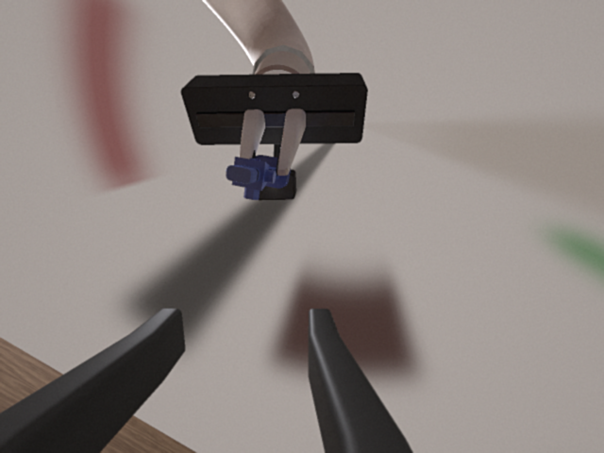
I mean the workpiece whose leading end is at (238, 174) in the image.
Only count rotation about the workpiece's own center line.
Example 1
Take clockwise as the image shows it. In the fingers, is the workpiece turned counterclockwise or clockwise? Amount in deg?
Clockwise, 11 deg

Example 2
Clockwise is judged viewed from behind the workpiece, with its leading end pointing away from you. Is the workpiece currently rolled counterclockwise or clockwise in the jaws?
Counterclockwise
